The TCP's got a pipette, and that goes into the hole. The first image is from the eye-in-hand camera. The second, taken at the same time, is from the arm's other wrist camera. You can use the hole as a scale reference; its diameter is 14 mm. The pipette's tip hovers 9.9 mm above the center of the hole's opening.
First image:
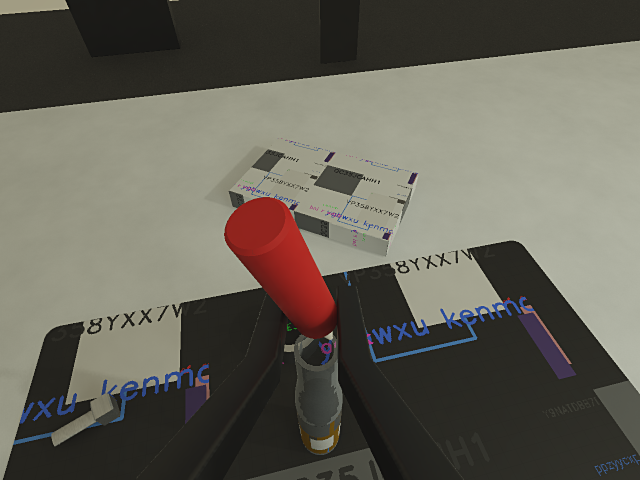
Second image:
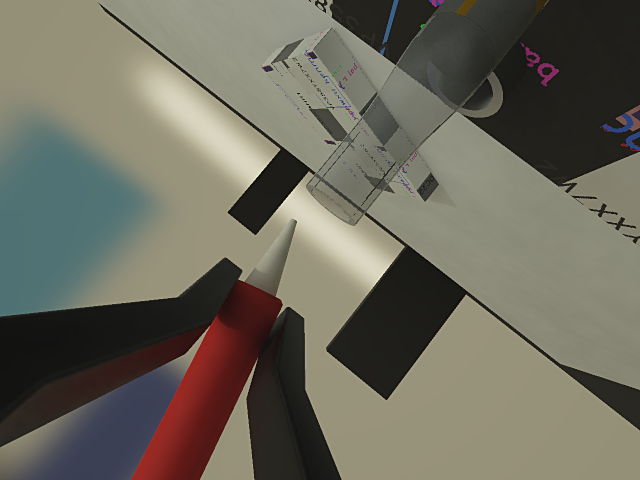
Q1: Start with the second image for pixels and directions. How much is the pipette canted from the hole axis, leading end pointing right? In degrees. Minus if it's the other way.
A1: -13
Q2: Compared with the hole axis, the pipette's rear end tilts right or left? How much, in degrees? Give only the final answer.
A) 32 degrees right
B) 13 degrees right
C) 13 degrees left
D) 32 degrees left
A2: B
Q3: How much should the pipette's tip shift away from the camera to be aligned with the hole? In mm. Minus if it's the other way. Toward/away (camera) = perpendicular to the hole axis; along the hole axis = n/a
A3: +1
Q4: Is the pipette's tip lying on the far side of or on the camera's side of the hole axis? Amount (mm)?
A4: 1 mm to the camera's side
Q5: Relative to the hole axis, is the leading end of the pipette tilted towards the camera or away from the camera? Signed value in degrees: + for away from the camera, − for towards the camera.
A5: +8
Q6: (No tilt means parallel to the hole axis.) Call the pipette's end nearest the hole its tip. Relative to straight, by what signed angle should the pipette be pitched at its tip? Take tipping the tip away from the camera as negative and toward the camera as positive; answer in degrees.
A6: +8°
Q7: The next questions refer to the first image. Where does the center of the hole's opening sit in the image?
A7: (316, 349)
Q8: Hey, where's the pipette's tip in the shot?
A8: (330, 337)
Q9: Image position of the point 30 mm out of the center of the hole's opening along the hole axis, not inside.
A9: (315, 309)
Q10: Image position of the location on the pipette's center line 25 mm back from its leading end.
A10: (315, 313)
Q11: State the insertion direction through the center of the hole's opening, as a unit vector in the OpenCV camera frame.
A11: [0.01, 0.66, 0.75]
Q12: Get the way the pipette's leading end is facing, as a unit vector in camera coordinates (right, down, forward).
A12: [0.22, 0.52, 0.83]
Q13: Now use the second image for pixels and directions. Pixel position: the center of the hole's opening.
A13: (330, 205)
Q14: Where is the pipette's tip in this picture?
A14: (294, 220)
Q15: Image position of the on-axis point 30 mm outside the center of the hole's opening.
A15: (263, 287)
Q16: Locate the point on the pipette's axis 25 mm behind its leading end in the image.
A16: (253, 301)
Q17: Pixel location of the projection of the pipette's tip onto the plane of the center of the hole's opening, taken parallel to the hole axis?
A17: (316, 193)
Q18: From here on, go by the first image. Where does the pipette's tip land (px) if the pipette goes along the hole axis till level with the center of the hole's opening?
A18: (330, 349)
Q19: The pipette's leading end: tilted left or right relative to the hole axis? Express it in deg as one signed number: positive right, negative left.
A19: +12
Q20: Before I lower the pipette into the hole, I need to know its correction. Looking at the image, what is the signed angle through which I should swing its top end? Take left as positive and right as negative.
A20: -12°
